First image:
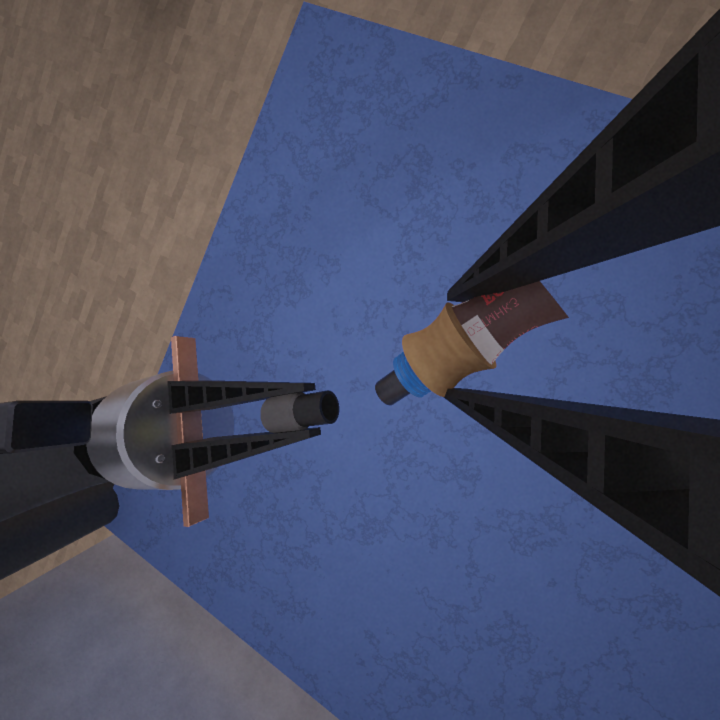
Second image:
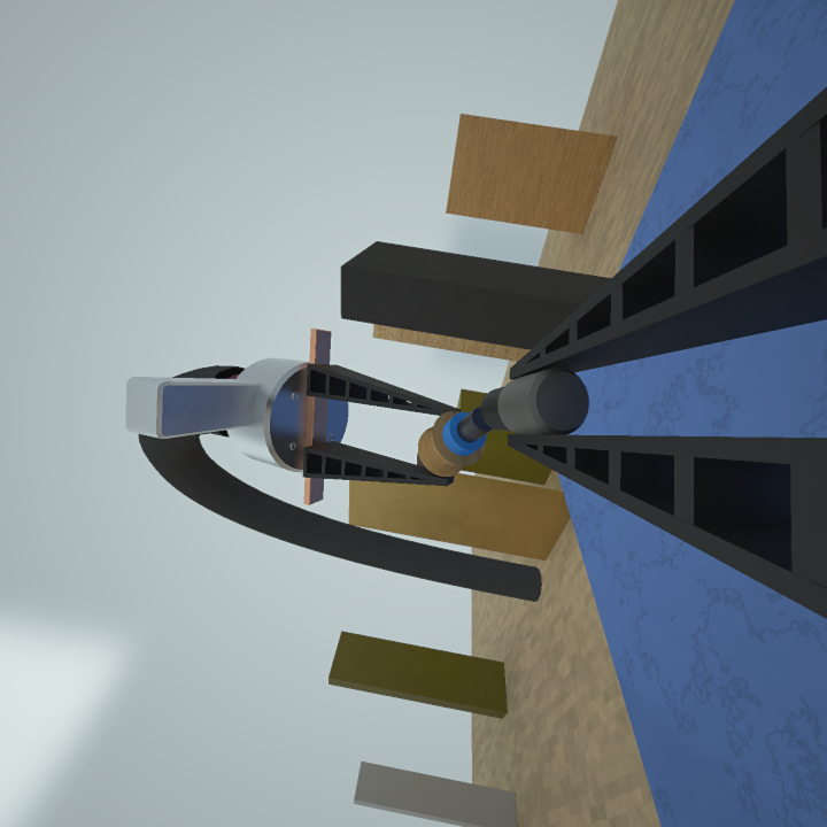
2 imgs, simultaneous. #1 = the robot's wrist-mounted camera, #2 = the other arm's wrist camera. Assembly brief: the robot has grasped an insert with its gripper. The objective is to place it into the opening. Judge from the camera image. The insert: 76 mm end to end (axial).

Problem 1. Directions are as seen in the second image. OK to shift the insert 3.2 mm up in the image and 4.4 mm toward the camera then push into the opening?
Not yet. Swing the insert's rear end 20° up in the image and 12° away from the camera, pivoting on its tip. Then make that move, and guide it straight in.

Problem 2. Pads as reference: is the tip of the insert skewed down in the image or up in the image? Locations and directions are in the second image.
Up
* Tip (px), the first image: (384, 393)
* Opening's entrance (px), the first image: (329, 406)
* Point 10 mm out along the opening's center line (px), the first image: (346, 404)
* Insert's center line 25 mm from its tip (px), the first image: (426, 364)
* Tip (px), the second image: (483, 418)
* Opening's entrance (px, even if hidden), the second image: (500, 409)
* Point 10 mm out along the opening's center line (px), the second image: (490, 410)
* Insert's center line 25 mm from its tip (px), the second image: (459, 437)
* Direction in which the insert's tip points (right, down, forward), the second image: [0.35, -0.40, -0.85]
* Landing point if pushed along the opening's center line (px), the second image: (512, 416)
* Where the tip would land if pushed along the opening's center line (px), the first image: (334, 401)

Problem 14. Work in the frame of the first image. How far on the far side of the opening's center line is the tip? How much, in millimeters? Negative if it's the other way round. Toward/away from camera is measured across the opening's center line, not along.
4.9
